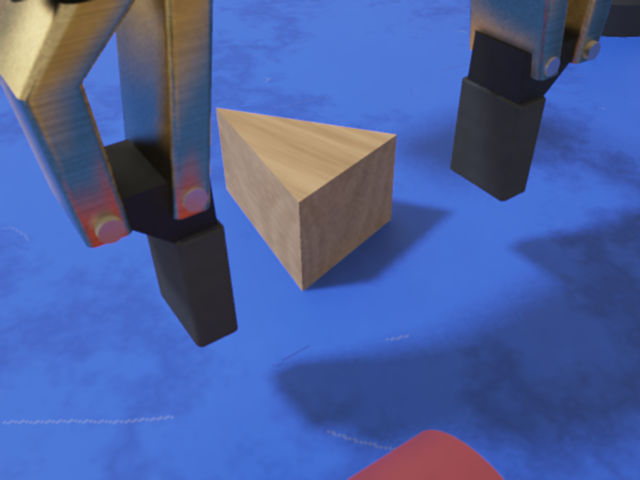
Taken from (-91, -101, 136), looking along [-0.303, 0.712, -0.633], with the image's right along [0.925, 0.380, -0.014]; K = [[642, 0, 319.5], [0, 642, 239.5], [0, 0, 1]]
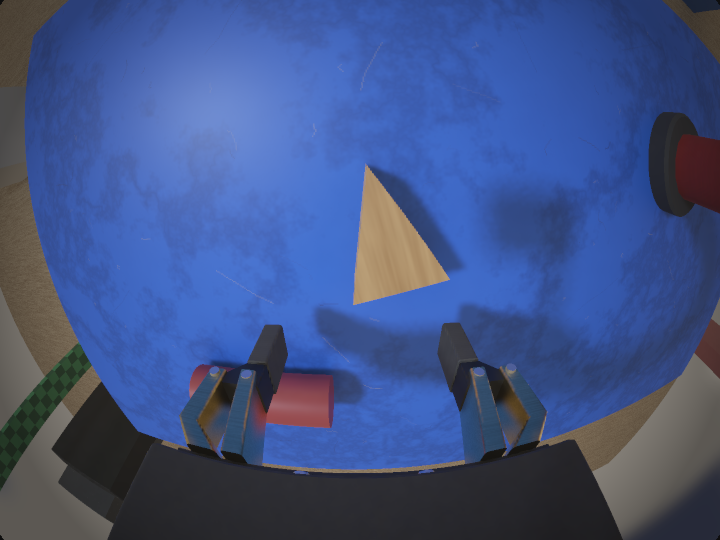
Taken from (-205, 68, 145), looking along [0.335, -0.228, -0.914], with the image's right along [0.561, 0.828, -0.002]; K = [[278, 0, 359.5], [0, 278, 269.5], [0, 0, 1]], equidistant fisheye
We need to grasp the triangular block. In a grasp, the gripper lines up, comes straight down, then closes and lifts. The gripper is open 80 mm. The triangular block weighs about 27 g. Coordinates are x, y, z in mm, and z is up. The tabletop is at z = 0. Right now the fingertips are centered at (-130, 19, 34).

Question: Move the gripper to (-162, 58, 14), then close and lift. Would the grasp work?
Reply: Yes.
